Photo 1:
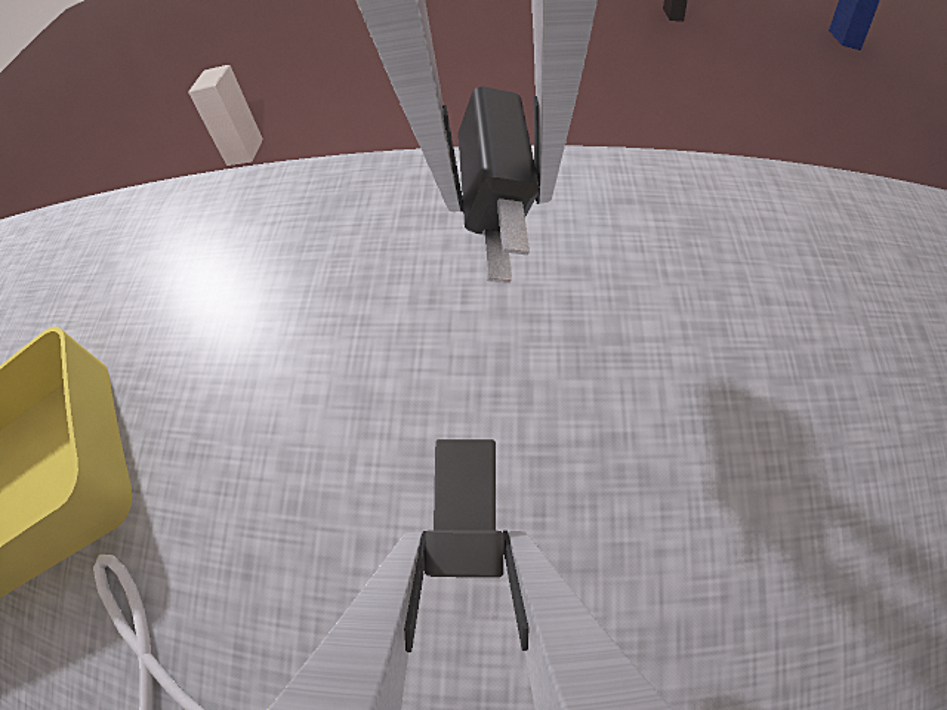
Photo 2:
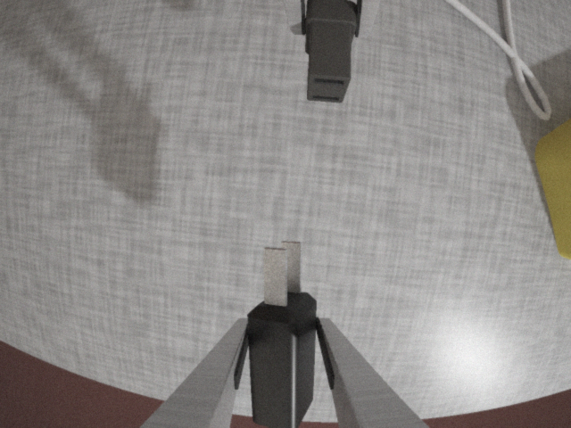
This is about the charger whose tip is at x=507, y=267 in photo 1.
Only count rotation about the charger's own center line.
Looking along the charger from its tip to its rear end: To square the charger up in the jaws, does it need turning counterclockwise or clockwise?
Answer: Counterclockwise
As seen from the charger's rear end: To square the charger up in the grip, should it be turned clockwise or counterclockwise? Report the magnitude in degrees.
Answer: 21.1° clockwise
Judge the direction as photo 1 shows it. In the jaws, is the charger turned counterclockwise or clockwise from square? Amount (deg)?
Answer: 21.1° clockwise
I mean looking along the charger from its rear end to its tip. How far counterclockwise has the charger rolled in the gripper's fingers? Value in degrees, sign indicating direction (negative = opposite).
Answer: 21.1
